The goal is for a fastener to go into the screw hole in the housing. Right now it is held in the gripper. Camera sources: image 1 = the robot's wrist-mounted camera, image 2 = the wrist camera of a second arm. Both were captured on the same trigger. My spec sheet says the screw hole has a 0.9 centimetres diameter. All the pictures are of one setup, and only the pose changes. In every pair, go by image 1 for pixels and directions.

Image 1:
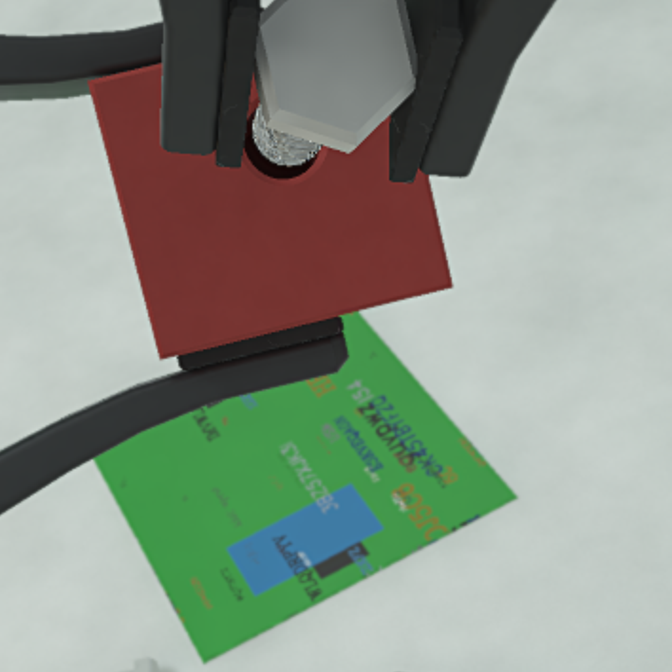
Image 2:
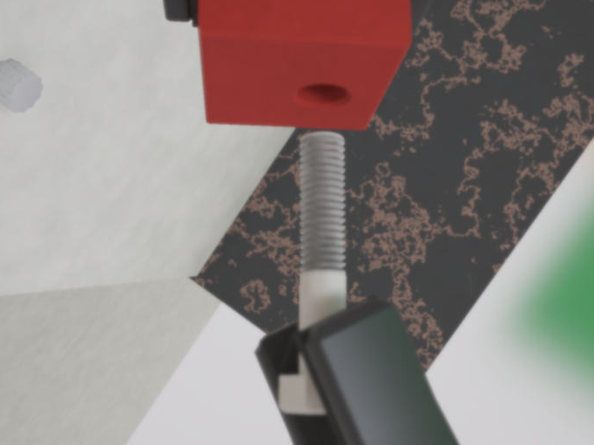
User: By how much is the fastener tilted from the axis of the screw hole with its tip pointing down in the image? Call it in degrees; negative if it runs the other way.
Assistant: 0
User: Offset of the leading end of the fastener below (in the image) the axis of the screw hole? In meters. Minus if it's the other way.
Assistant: 0.000
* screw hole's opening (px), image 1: (282, 138)

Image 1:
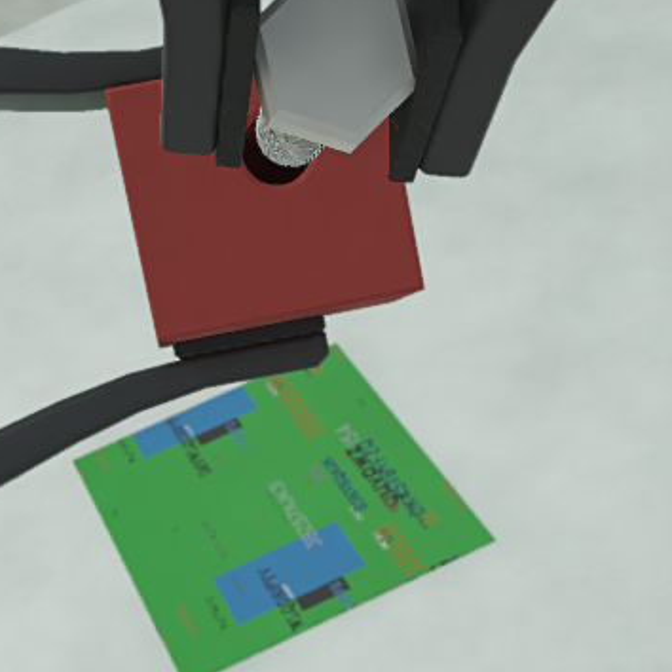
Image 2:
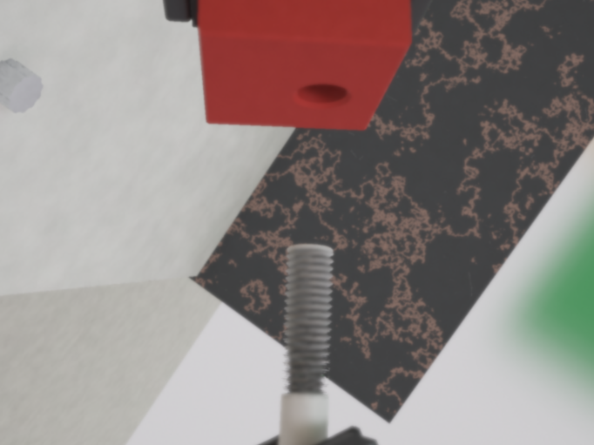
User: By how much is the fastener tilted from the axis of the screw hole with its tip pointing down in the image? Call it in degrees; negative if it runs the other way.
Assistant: -2
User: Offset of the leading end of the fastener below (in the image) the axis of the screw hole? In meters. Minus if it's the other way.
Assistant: 0.002
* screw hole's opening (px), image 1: (276, 148)

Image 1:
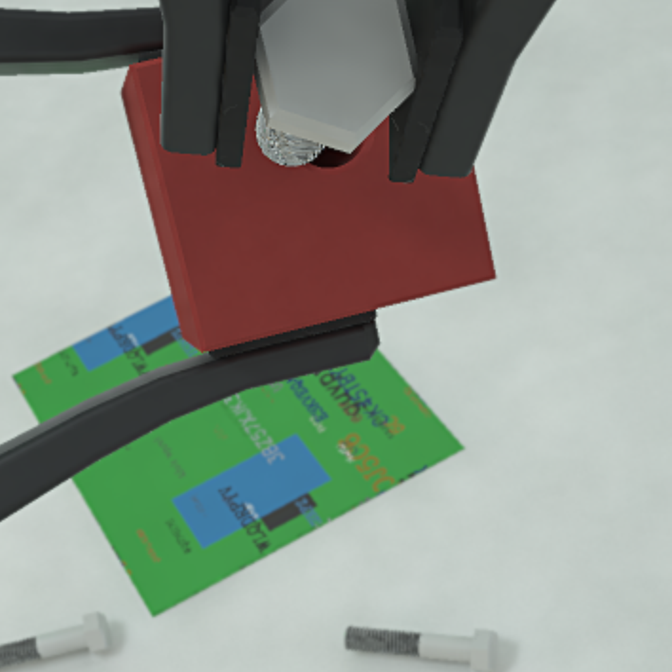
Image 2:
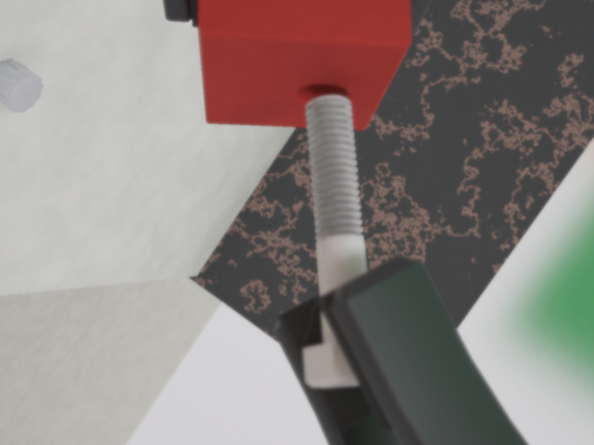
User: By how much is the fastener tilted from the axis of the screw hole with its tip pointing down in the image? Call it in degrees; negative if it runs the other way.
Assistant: 3
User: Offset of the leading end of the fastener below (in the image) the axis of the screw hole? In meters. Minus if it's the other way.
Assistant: 0.001
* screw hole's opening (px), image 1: (329, 126)

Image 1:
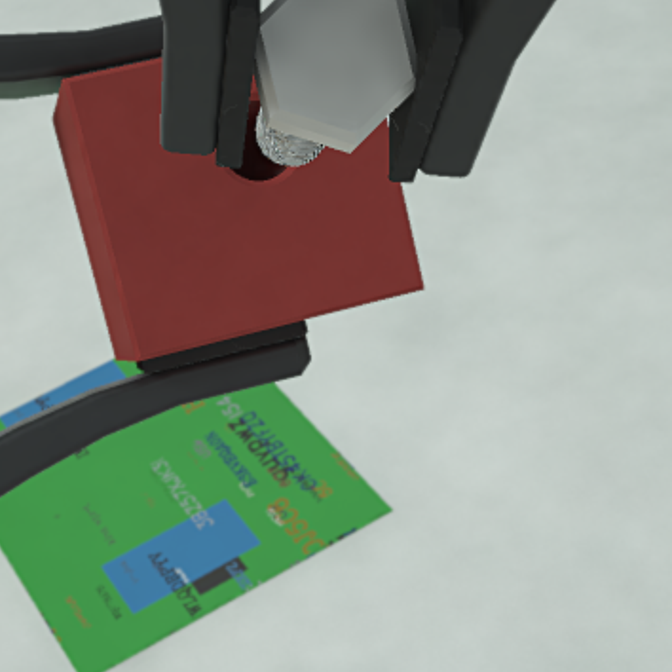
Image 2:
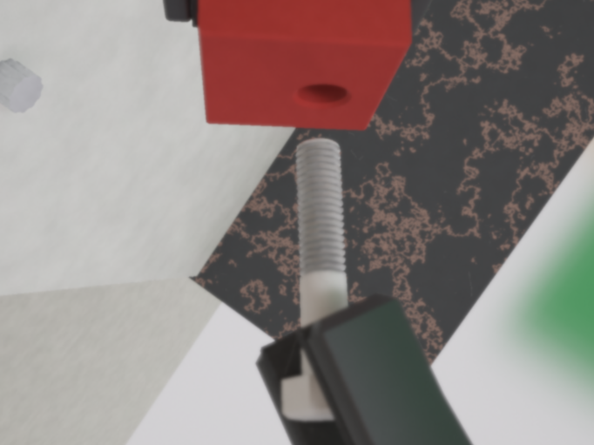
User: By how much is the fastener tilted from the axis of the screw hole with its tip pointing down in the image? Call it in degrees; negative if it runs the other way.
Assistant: -1
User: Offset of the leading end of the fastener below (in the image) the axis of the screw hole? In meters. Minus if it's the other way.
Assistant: 0.000
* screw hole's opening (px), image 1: (258, 140)

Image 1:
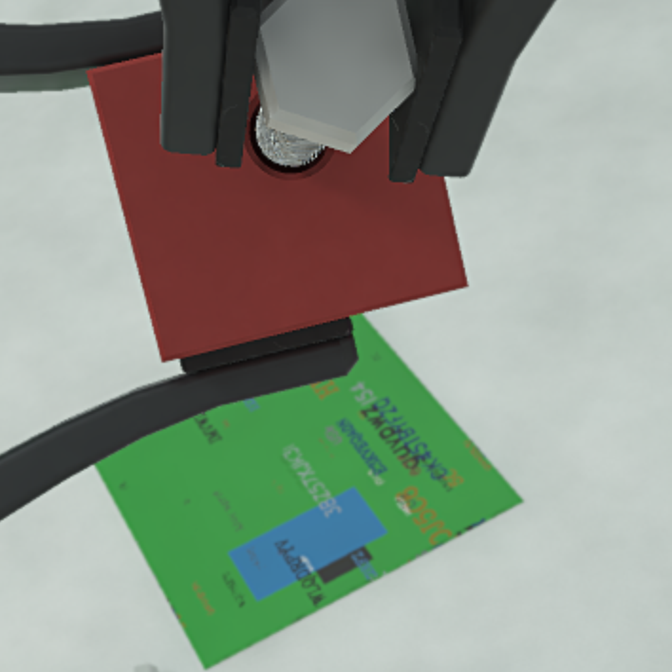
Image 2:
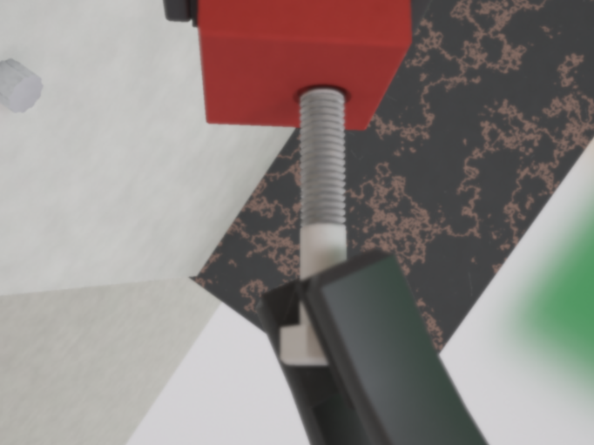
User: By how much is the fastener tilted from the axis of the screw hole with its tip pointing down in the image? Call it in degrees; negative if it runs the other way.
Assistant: 0
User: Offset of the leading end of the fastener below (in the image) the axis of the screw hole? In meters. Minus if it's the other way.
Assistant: 0.000
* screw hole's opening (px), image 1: (290, 130)
